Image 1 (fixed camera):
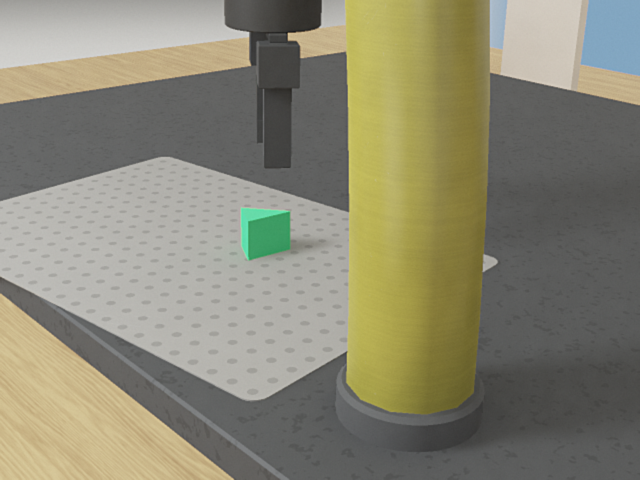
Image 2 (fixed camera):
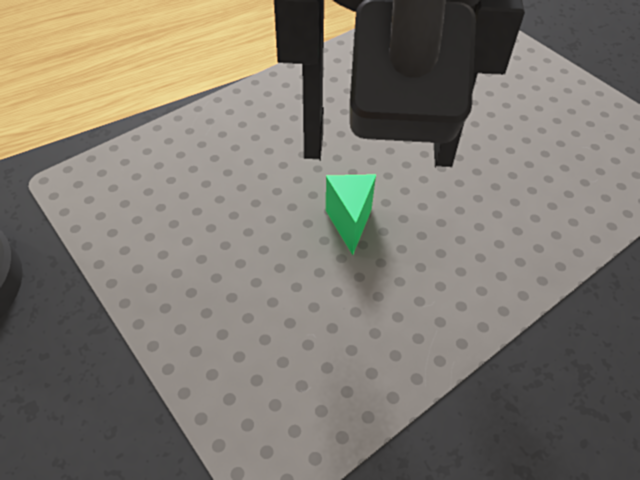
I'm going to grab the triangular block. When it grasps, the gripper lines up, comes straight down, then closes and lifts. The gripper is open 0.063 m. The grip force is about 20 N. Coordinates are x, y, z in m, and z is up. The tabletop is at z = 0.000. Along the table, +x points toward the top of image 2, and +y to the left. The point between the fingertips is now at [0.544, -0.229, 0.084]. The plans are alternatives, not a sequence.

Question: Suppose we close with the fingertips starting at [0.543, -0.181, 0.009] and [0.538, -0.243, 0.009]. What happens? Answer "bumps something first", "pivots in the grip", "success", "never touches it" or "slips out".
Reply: success

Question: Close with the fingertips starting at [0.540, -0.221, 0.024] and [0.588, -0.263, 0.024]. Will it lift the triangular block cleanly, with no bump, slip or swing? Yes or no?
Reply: No

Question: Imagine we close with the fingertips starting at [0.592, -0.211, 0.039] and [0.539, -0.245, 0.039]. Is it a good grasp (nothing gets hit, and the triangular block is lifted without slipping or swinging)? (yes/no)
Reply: no

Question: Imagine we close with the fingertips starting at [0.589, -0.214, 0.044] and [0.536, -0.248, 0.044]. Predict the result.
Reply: The fingers miss it, and close on air.

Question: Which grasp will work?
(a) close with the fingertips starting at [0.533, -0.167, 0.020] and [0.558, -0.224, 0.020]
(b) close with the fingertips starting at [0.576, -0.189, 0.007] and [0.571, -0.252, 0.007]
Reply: (b)

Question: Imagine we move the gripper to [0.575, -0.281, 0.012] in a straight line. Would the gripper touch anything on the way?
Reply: Yes
